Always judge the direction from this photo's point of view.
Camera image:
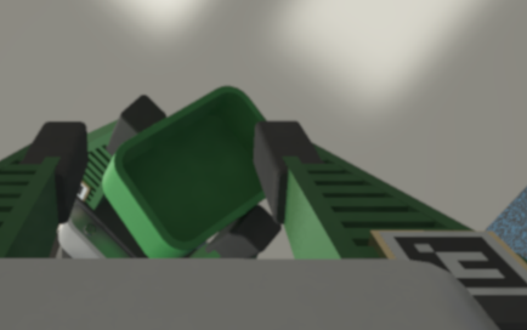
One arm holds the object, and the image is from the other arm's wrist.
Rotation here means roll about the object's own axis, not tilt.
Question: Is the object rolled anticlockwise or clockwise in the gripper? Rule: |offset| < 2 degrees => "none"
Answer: clockwise
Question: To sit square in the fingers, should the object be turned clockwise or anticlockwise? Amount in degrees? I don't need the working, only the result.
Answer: anticlockwise, 11 degrees
